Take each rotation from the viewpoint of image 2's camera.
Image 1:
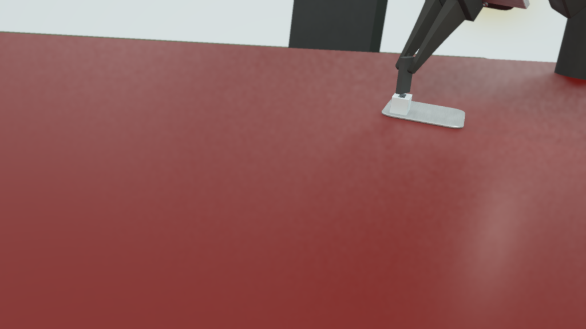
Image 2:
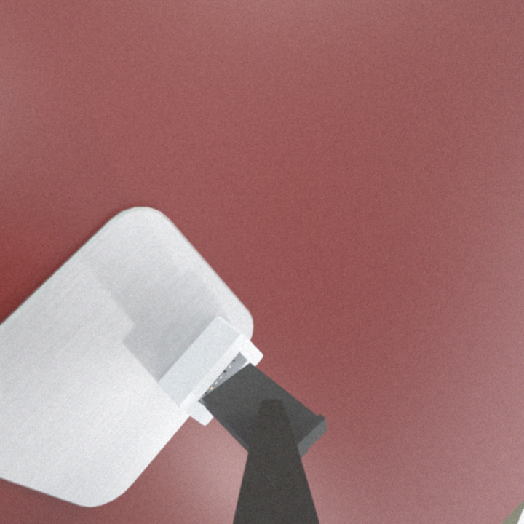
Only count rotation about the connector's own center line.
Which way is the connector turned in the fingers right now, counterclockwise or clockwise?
counterclockwise
